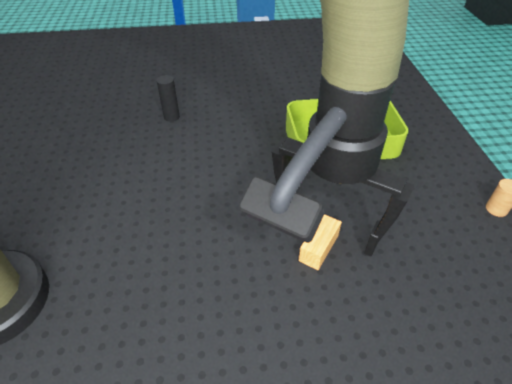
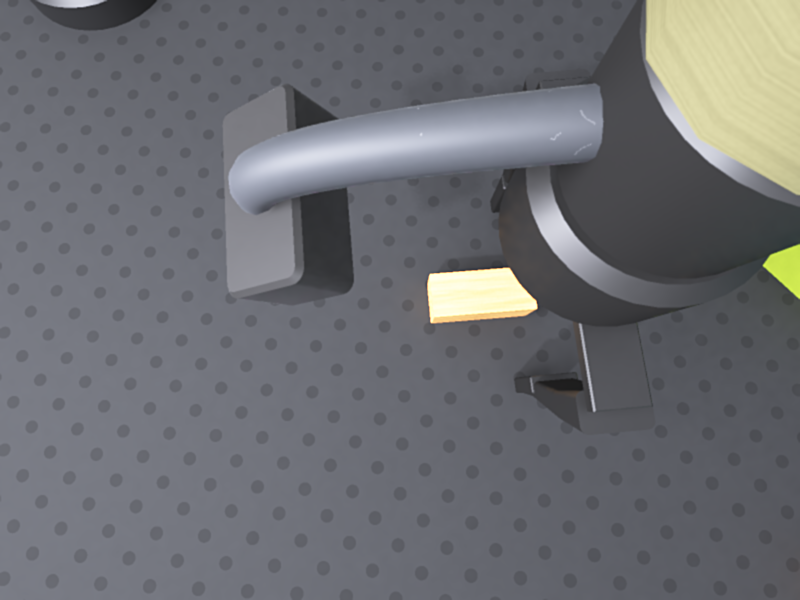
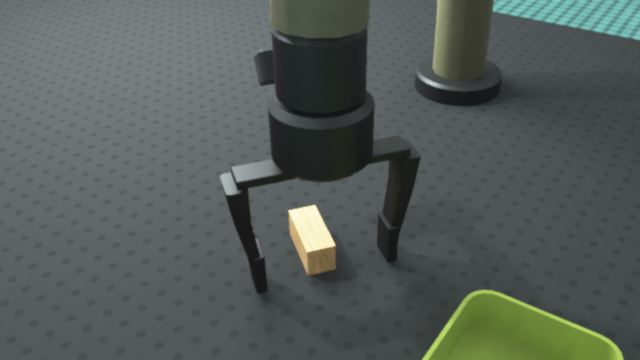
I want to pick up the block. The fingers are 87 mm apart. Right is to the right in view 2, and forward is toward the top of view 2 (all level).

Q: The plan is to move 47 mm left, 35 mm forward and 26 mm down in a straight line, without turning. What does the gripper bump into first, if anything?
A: The table
